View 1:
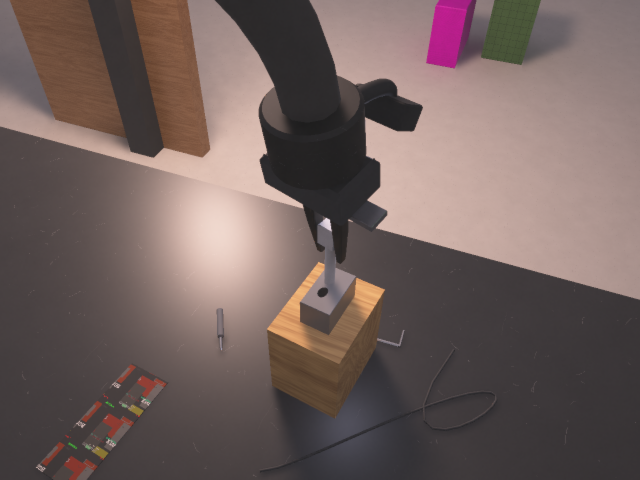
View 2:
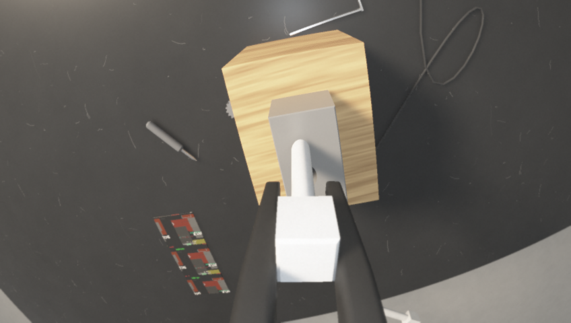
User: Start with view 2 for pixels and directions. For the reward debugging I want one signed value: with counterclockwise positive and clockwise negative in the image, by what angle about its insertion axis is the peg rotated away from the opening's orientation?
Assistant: -11°
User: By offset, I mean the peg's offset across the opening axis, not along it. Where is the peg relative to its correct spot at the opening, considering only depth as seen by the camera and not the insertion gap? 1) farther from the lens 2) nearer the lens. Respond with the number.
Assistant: 2
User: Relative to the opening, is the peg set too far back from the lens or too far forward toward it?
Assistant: Too far forward toward the lens, 15 mm.
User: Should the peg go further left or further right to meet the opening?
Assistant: right
